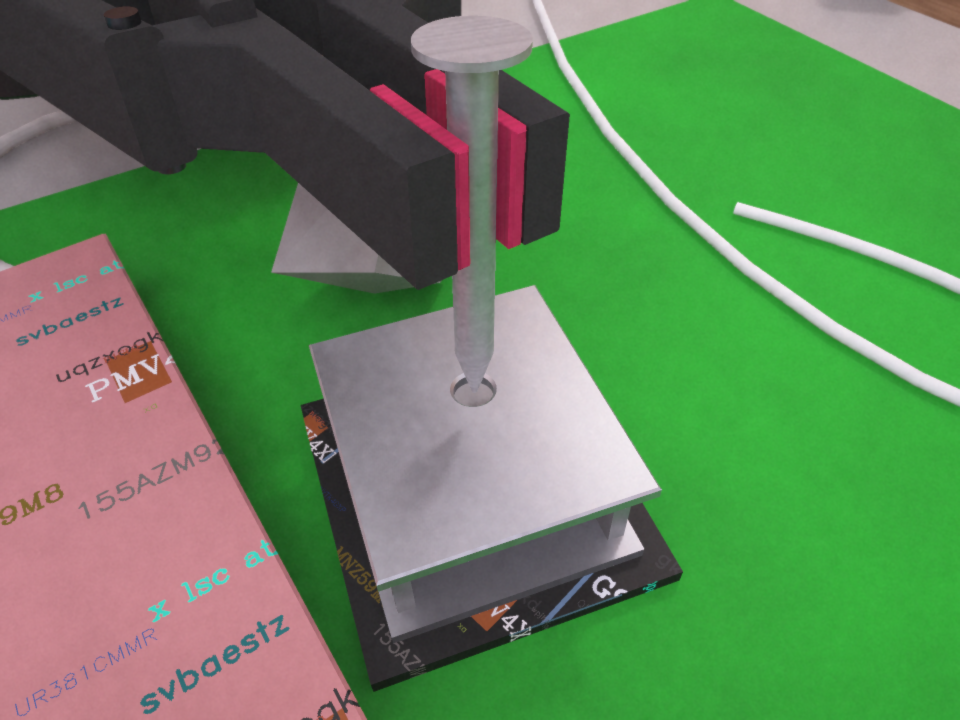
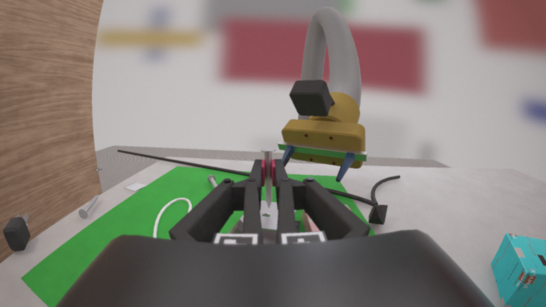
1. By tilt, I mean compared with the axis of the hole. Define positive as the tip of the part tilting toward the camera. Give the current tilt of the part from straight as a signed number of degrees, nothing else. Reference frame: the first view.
3

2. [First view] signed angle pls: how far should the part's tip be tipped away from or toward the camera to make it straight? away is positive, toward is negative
+3°

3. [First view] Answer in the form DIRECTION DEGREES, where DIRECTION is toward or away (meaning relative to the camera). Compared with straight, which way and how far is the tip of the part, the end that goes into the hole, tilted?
toward 3

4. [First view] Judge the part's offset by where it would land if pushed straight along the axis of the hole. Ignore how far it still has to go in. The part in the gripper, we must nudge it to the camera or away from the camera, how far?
Away from the camera, 4.7 mm.
